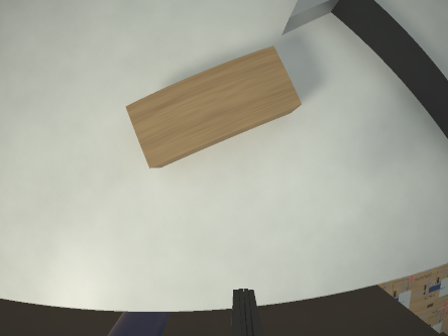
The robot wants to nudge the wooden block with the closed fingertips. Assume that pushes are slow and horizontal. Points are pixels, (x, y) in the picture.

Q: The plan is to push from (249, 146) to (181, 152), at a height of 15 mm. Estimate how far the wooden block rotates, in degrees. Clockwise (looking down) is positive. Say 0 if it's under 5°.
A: 9
